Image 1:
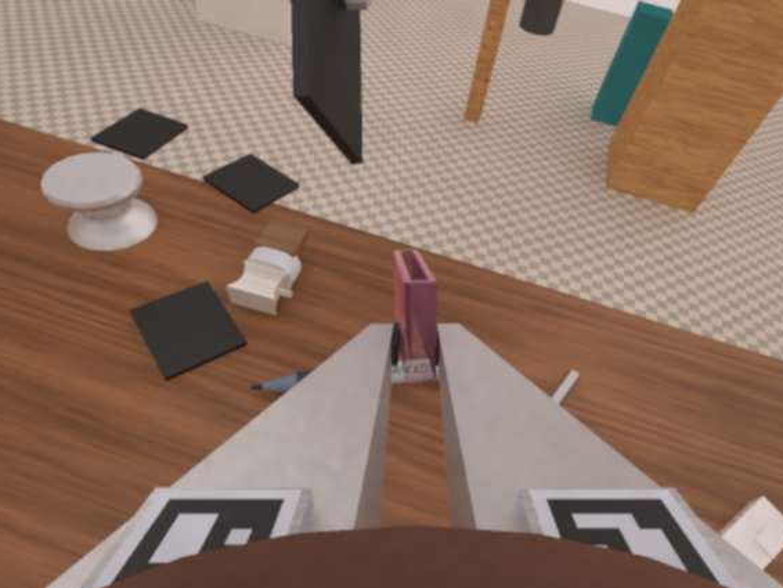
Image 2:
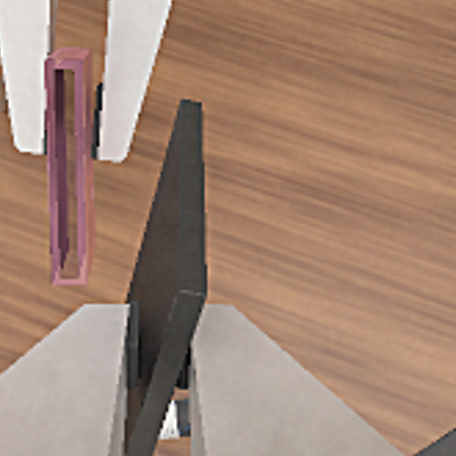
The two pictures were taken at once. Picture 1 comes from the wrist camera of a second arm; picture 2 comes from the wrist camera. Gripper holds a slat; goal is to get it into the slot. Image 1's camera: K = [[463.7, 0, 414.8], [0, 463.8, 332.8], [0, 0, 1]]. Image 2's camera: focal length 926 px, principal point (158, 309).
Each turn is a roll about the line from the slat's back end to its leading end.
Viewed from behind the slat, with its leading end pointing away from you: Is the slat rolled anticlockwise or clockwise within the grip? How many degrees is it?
clockwise, 13°

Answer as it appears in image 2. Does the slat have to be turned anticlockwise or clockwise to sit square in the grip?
anticlockwise

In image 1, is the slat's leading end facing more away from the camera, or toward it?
toward

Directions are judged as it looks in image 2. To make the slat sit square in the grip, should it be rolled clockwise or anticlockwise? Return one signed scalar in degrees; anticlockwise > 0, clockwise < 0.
13
